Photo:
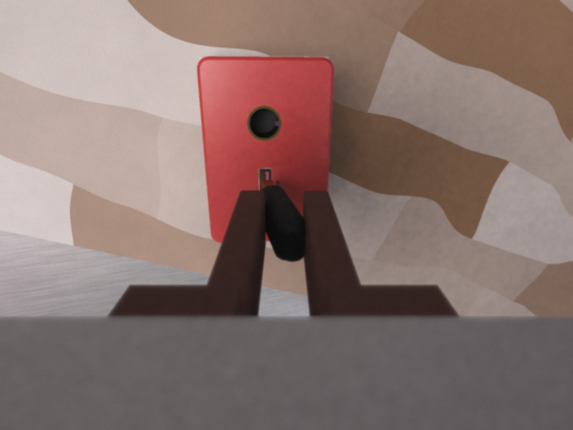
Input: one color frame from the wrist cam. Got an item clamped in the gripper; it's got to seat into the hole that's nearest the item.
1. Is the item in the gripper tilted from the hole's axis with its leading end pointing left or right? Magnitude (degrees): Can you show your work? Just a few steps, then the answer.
Leading end at (266, 194)
30 mm back along its center line: (282, 224)
If it were straight, that would be at (269, 224)
The difference has a component of 12.7 px right
At about 3.12 px/mm, that's 12.7 / 3.12 = 4.1 mm
Its tail end leans asin(4.1 / 30) = 8° that way, so its leading end points left
Answer: 8° left
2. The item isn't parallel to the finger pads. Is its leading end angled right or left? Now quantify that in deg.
13° left
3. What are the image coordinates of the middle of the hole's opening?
(265, 183)
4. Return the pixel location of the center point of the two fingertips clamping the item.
(284, 218)
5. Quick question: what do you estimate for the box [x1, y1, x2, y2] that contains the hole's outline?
[259, 168, 271, 196]
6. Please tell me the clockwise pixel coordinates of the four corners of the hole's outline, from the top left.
(259, 169), (271, 168), (271, 196), (259, 196)
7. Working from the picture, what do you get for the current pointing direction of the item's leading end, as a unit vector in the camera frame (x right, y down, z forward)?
[-0.22, -0.37, 0.90]
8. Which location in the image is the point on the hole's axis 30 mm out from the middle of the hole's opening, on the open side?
(268, 207)
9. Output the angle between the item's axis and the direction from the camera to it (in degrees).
21
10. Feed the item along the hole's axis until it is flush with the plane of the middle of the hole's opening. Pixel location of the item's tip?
(265, 182)
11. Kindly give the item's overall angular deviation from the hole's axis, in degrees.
8
